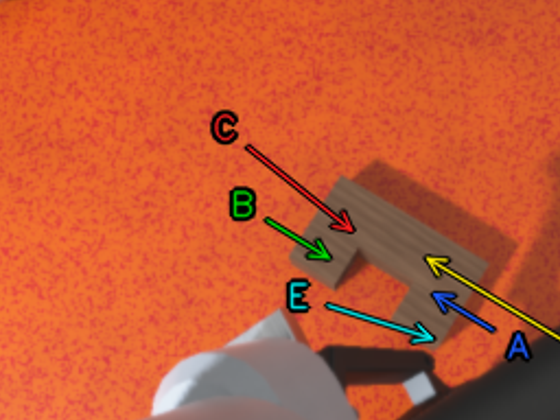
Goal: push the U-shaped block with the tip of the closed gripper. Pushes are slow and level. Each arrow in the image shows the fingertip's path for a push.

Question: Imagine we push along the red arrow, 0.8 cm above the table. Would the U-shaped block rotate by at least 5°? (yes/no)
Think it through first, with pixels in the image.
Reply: The push goes from (248, 147) to (351, 230).
In the image, it goes mostly right.
The center of mass is at (390, 259).
The push's line passes through the center of mass.
Pushing right, through the center of mass, slides it with almost no turn.
Answer: no
